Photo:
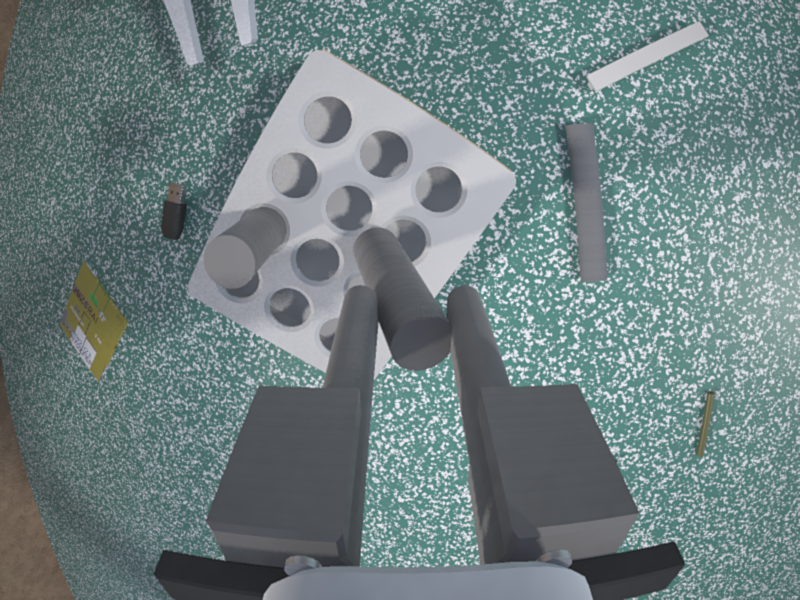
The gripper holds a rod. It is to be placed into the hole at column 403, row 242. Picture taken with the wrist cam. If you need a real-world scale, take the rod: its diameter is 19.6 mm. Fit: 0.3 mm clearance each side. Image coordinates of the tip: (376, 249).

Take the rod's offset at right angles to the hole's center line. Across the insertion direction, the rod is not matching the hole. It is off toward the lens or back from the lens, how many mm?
Back from the lens, 1 mm.
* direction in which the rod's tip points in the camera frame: [-0.24, -0.49, 0.84]
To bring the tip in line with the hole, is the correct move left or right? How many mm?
12 mm right
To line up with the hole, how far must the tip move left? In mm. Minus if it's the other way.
-12
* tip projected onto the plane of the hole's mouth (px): (376, 245)
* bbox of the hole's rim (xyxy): [380, 220, 426, 264]
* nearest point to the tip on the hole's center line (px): (403, 246)
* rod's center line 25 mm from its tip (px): (389, 275)
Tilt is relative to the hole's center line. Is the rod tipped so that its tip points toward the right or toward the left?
Its tip points toward the left.
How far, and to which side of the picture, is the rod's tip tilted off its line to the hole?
13.6° to the left
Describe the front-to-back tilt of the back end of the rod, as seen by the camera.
Leaning away from the camera
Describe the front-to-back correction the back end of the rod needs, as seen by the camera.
Leaning toward the camera
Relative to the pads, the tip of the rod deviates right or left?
left
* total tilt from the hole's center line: 15.3°
